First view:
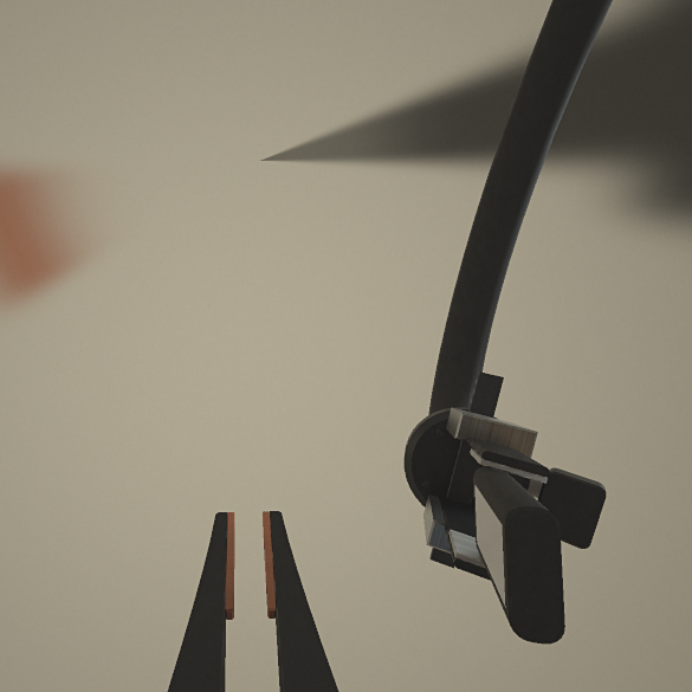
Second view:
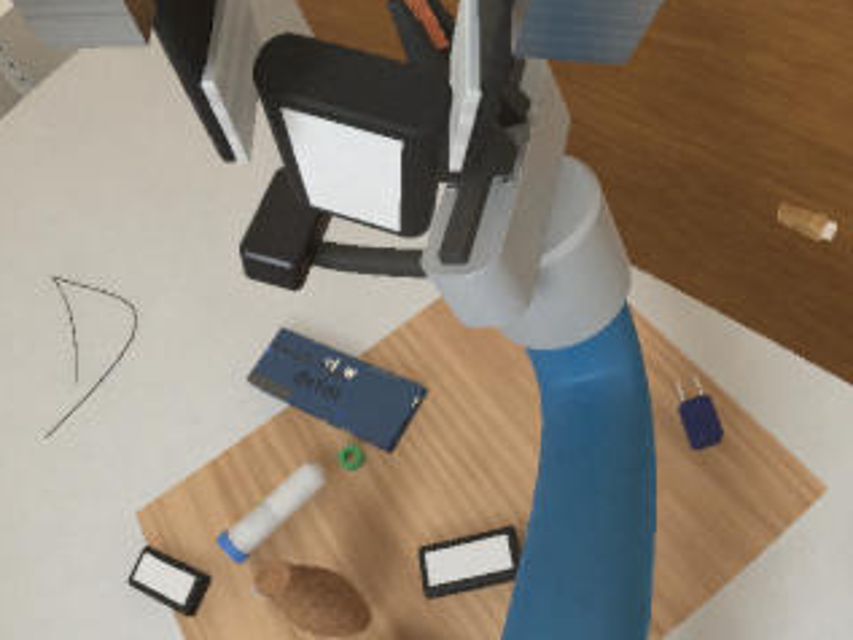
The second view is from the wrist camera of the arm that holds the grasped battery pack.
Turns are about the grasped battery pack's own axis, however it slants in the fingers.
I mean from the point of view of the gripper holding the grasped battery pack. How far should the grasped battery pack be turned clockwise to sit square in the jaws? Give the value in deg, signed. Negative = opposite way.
-15
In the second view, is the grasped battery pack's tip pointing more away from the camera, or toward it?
away
